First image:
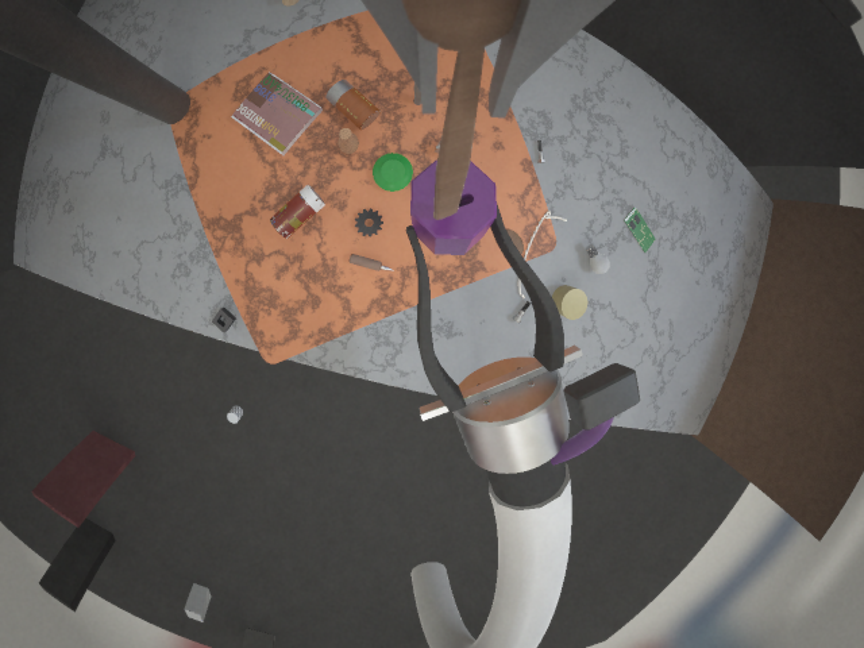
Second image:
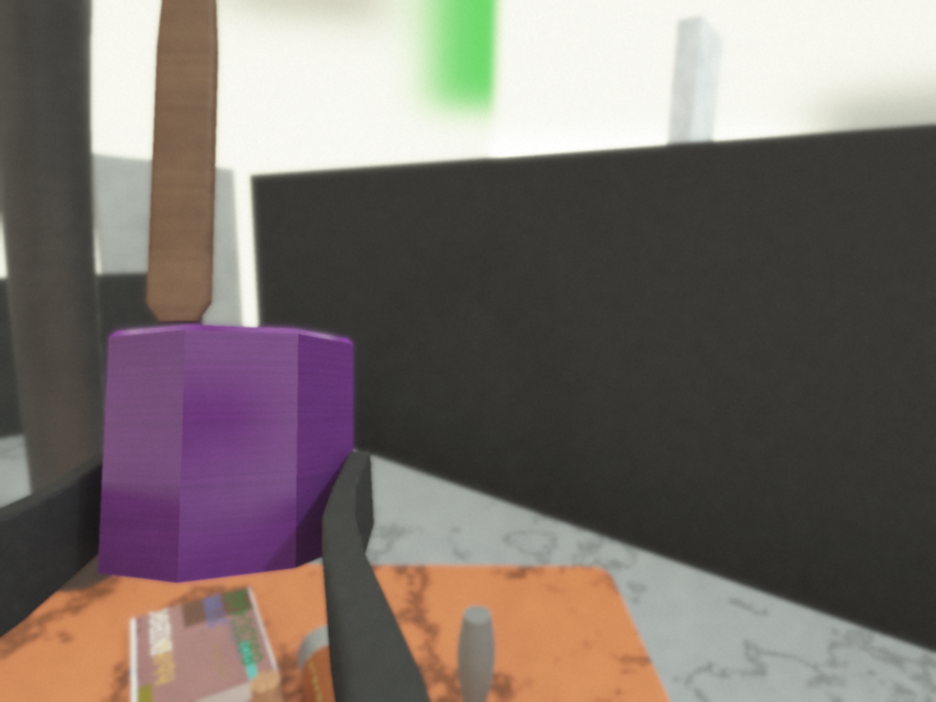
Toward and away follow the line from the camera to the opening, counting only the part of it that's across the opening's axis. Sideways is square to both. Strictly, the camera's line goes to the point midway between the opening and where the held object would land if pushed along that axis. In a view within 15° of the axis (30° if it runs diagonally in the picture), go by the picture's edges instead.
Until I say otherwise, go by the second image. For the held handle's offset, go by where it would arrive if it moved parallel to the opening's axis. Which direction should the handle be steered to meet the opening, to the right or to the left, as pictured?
It should be steered to the right.
